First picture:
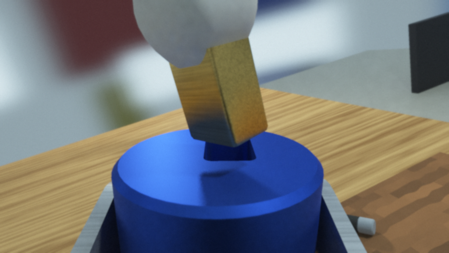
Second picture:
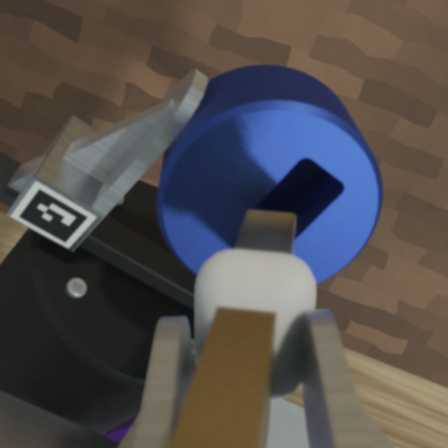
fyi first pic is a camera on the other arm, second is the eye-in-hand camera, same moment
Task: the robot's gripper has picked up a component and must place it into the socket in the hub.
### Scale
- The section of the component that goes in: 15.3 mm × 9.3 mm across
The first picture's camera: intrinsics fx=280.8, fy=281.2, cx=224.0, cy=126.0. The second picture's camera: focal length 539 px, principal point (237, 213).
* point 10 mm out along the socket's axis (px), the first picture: (228, 105)
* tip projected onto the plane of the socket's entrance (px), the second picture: (266, 230)
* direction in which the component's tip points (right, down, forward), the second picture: [0.14, -0.38, 0.91]

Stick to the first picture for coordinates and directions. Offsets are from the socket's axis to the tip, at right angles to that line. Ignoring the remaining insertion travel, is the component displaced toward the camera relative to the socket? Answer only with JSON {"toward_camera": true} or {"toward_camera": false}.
{"toward_camera": true}
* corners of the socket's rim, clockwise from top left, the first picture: (206, 135), (248, 135), (257, 160), (202, 161)
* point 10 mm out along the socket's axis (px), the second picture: (304, 230)
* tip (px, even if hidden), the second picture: (269, 246)
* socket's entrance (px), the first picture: (228, 146)

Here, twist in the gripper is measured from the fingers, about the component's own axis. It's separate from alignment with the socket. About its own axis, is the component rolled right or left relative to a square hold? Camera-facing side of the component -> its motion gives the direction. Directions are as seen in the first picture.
left
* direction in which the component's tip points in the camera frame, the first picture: [0.25, 0.93, 0.27]
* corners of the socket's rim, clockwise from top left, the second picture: (305, 154), (348, 187), (288, 246), (245, 217)

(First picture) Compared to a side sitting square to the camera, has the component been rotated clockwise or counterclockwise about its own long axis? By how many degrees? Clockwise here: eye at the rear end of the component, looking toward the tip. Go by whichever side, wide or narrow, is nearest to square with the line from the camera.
counterclockwise, 35°
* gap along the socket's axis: 5.8 mm
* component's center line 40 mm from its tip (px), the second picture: (240, 386)
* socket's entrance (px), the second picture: (296, 202)

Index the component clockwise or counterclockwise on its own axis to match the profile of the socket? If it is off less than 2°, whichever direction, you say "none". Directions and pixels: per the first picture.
clockwise
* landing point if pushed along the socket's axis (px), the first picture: (228, 160)
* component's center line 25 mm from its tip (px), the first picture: (194, 7)
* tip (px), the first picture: (228, 134)
